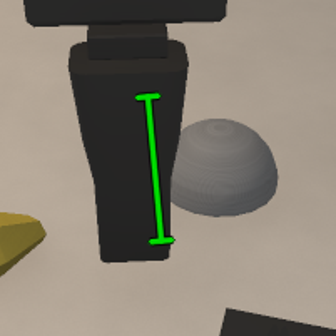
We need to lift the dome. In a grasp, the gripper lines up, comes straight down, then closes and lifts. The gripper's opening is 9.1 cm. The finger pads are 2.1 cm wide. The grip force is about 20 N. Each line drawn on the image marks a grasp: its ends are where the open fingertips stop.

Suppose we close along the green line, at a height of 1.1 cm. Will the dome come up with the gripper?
No.
